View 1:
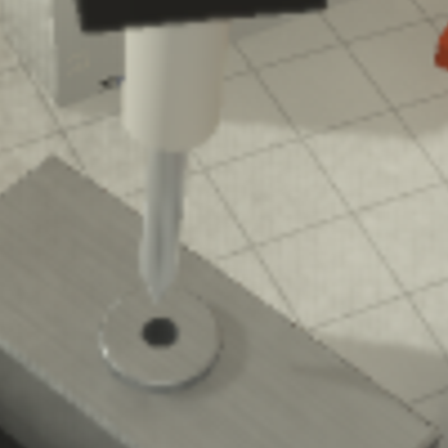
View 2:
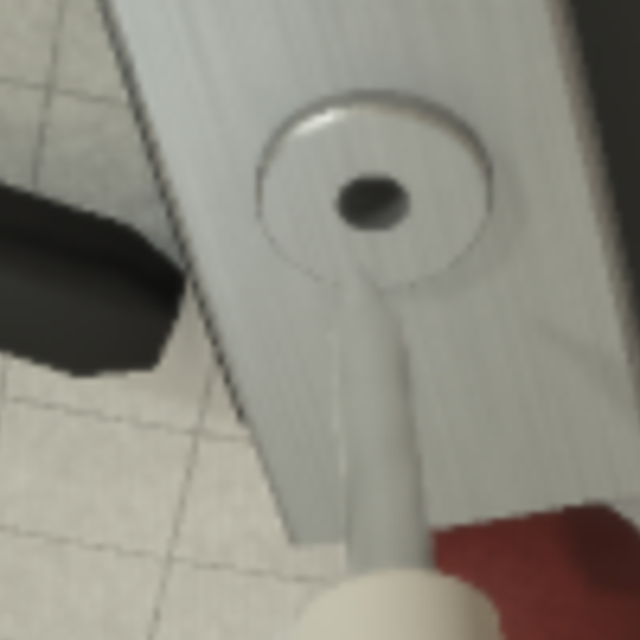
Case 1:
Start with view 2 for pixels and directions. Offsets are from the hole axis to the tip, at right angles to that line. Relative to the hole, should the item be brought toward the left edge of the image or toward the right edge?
It should be brought toward the right edge.
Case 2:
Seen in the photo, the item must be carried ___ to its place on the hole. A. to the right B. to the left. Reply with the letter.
A
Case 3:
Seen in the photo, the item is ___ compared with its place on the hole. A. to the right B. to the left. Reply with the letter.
B
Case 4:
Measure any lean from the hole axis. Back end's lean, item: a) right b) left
a
